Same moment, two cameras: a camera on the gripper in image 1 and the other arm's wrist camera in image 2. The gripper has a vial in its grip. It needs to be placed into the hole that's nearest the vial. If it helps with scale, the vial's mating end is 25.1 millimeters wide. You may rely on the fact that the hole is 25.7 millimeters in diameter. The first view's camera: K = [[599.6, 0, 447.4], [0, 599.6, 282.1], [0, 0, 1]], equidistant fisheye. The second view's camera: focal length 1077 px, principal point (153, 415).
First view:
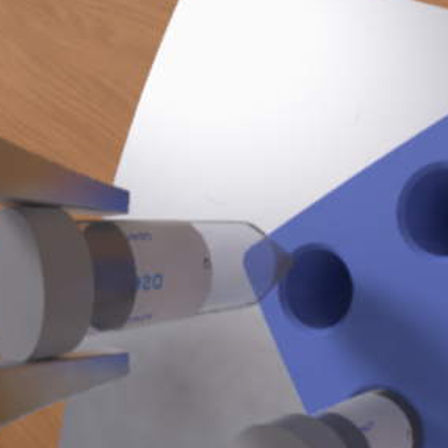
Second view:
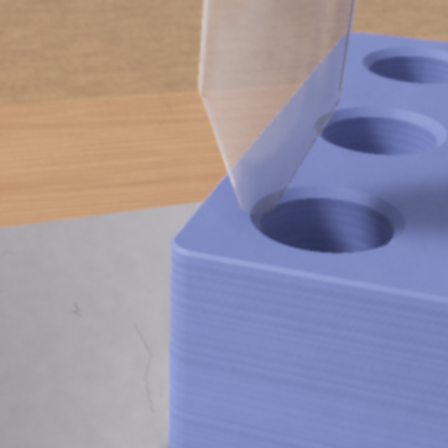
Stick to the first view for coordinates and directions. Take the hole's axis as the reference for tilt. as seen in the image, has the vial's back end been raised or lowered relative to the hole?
it's been lowered.

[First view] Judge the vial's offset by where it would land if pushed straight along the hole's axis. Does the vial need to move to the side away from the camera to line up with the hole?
No

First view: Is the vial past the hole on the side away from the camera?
Yes

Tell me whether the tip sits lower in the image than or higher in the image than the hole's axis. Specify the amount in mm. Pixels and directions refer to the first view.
9.1 mm higher

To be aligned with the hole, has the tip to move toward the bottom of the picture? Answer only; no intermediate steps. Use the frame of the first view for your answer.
yes

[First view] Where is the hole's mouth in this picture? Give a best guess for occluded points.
(314, 289)

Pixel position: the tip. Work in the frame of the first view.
(285, 260)

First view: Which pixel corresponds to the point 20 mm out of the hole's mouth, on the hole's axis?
(277, 291)

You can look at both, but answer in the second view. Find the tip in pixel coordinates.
(257, 207)

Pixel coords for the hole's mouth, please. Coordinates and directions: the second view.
(327, 217)

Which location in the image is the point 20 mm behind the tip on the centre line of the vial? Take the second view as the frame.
(267, 104)

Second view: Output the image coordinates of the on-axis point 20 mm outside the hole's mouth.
(337, 115)

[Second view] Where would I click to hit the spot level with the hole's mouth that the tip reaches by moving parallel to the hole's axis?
(256, 217)

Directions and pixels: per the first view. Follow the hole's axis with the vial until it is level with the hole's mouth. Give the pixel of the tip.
(288, 261)
